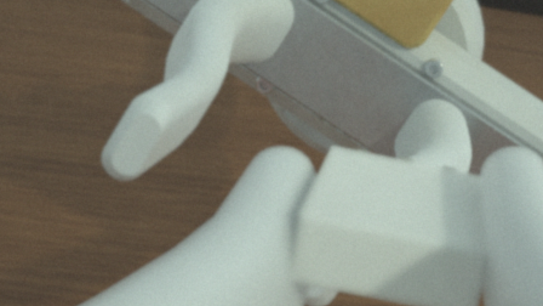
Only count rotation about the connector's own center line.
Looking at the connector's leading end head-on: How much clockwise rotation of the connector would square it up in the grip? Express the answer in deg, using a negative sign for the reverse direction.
12

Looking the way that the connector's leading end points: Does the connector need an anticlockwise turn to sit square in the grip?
Yes

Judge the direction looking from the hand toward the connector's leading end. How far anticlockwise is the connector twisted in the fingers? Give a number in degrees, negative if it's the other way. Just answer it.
-12

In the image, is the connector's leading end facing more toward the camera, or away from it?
Away

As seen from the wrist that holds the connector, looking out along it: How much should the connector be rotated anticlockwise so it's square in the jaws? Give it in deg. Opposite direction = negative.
12
